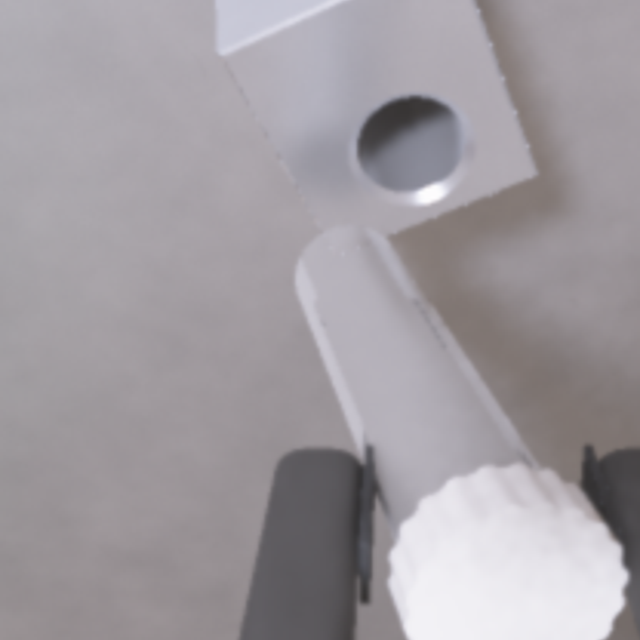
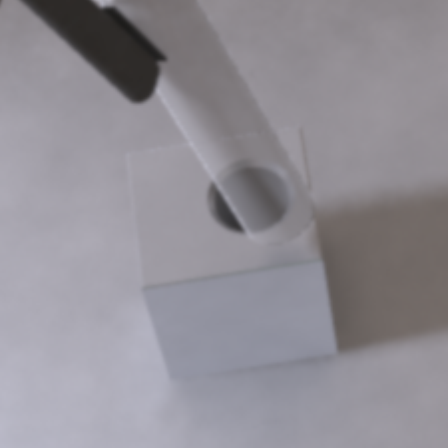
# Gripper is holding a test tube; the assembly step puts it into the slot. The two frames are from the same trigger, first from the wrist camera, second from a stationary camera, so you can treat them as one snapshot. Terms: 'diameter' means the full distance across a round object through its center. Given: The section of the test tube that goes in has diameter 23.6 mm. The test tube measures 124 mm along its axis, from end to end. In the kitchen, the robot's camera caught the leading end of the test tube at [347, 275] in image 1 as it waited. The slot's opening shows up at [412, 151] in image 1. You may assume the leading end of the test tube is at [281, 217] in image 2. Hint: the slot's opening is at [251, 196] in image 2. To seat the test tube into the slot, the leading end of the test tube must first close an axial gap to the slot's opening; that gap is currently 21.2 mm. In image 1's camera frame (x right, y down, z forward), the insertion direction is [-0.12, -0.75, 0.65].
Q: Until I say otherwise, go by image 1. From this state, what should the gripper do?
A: Swing the test tube's back end 8.2 degrees left and 17.9 degrees away from the camera, pivoting on its tip. Move the test tube 19.3 mm right and 14.3 mm toward the camera. Then slide it straight in.
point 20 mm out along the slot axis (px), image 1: [424, 203]
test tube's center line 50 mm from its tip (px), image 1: [394, 366]
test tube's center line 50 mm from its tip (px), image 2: [218, 113]
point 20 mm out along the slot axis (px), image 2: [244, 164]
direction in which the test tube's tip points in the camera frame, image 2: [0.32, 0.59, 0.74]
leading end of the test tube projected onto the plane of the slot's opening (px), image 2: [288, 250]
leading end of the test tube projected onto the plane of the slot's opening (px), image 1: [339, 218]
